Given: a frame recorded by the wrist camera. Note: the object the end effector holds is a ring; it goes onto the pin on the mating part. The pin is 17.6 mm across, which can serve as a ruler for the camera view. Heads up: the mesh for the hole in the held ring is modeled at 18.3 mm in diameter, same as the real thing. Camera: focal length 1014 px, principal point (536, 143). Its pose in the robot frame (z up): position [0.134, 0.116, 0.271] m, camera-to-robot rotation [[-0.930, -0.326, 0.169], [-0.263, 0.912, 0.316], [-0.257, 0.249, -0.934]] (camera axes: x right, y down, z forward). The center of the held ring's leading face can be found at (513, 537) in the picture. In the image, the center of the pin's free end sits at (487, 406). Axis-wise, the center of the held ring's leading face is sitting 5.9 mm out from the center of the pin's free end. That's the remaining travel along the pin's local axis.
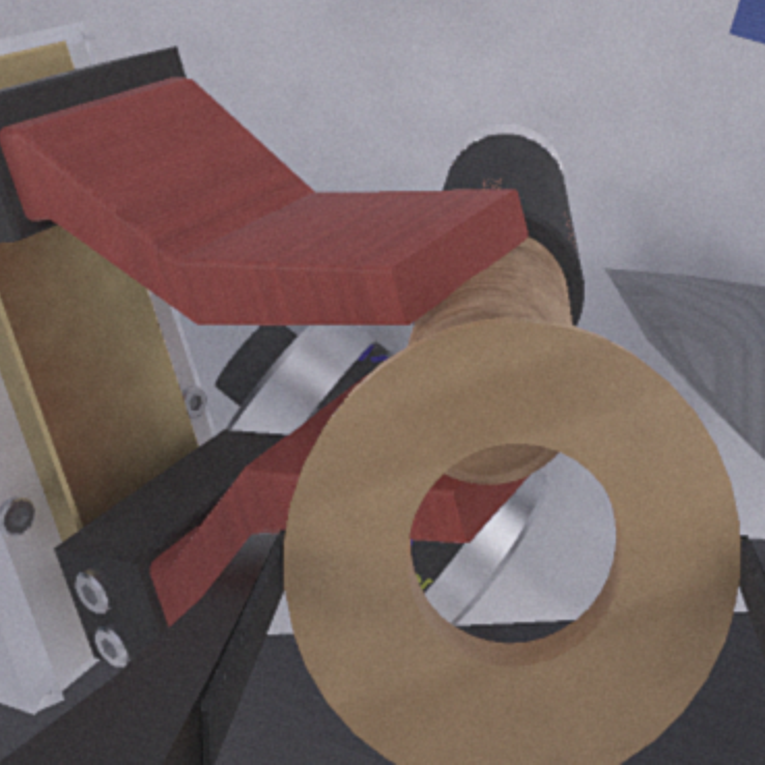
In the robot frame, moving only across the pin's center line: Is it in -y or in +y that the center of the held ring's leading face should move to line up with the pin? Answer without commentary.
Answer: -y
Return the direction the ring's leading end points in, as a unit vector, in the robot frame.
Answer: [0.21, 0.40, -0.89]
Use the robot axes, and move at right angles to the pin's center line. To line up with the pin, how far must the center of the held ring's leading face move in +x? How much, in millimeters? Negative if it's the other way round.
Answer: 5.1
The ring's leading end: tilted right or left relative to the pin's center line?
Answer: left
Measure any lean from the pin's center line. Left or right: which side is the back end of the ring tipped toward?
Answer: Right
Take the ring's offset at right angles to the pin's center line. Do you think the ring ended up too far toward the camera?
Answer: No
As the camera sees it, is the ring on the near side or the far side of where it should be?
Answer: the far side
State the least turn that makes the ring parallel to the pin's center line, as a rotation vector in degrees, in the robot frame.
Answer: [-14, 0, -3]
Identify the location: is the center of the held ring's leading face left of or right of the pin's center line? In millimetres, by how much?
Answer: right, 2.9 mm
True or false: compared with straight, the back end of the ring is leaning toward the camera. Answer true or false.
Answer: true
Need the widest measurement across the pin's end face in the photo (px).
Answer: 147 px
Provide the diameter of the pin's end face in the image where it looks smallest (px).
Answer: 137 px
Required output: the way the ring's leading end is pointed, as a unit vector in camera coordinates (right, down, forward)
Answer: [-0.07, 0.08, 0.99]
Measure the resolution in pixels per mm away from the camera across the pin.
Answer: 10.2
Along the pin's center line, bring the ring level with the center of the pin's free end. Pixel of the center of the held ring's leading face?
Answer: (514, 502)
